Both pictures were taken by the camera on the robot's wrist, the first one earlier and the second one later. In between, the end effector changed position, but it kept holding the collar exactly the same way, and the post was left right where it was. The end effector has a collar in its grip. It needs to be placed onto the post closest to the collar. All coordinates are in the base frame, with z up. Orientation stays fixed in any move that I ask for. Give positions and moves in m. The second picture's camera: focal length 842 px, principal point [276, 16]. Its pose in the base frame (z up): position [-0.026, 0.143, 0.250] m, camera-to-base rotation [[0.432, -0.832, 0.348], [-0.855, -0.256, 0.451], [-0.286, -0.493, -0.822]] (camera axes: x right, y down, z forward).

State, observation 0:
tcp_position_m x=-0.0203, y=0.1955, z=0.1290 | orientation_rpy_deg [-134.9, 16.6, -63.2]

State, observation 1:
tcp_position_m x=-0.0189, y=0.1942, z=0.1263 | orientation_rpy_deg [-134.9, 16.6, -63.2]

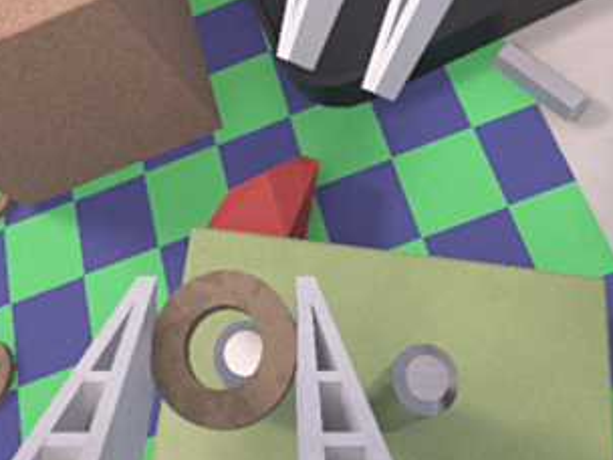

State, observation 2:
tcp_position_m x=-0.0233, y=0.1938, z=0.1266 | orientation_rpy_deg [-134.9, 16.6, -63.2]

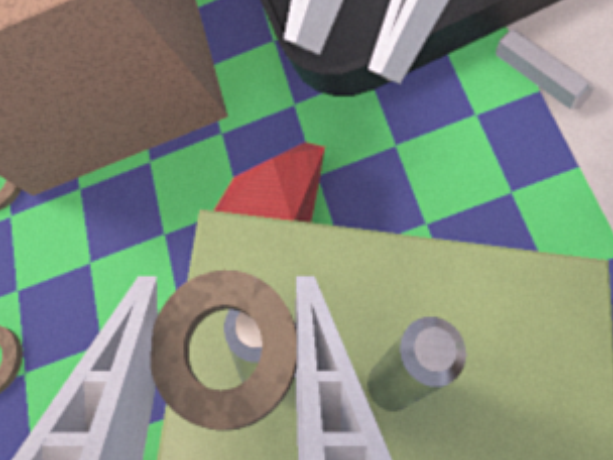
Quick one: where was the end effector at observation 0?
x=-0.0203, y=0.1955, z=0.1290
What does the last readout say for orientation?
[-134.9, 16.6, -63.2]
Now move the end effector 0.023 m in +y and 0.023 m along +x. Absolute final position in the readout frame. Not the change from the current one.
x=-0.0003, y=0.2168, z=0.1266
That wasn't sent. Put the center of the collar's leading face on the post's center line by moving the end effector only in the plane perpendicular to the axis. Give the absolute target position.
x=-0.0171, y=0.1927, z=0.1257
